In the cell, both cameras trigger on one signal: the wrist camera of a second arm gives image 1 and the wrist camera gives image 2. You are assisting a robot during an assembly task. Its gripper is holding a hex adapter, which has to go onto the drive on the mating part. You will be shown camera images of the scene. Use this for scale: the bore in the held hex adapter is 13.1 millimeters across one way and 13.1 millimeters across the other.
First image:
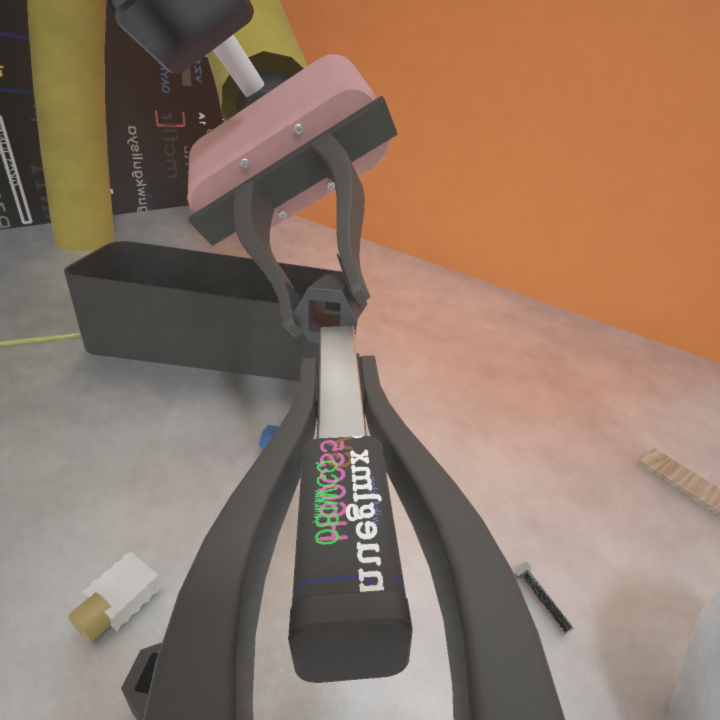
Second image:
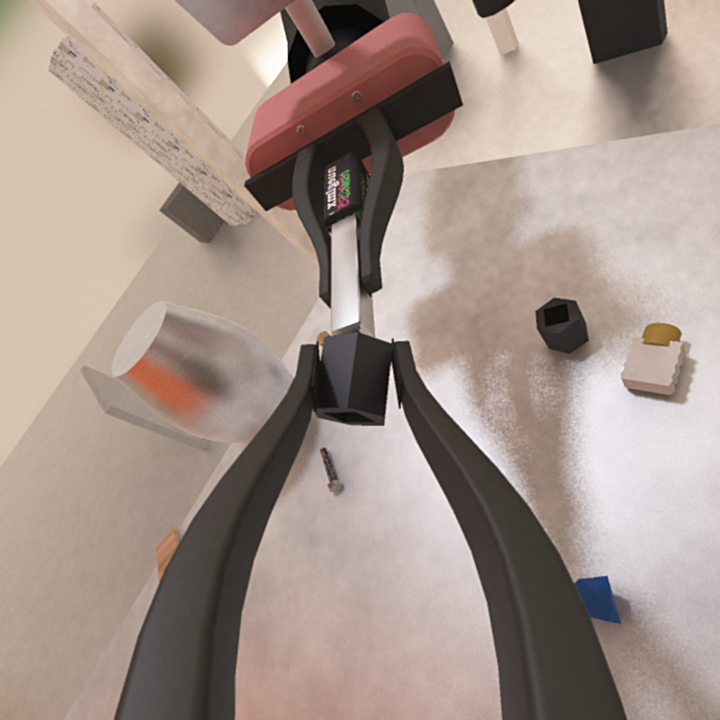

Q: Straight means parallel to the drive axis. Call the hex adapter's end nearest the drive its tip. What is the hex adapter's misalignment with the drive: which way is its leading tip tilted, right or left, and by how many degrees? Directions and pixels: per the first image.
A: Left, 15 degrees
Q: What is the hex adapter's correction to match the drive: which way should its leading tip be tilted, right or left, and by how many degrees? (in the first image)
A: Right, 15 degrees
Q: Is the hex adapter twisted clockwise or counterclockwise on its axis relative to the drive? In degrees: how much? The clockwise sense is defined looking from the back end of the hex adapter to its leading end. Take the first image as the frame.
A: 3° counterclockwise
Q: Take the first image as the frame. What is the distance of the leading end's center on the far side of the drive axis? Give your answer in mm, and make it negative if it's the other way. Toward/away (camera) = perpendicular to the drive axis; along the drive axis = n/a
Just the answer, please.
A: -5.1
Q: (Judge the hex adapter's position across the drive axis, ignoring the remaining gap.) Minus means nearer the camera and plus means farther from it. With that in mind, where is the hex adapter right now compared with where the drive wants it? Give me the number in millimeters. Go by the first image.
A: -5.1 mm
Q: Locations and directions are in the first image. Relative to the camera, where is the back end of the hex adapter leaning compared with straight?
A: Away from the camera
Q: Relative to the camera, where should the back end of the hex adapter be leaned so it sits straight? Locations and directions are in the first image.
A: Toward the camera
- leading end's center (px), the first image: (324, 317)
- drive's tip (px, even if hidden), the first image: (337, 338)
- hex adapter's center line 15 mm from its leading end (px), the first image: (333, 306)
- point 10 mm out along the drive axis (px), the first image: (336, 326)
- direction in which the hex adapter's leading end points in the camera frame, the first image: [-0.19, 0.39, -0.90]
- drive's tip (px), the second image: (353, 340)
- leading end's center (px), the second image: (359, 347)
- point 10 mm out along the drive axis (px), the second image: (354, 362)
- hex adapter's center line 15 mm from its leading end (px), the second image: (353, 389)
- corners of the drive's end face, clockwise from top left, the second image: (334, 336), (359, 327), (372, 342), (348, 351)
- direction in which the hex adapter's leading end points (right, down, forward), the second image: [0.12, -0.93, 0.34]
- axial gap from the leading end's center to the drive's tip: 8.5 mm
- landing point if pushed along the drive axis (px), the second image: (358, 327)
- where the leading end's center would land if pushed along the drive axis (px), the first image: (324, 327)
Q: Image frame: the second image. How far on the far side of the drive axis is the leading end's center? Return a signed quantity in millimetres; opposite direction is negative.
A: -6.9
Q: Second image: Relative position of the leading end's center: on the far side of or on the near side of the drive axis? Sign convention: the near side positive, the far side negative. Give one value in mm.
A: 6.9
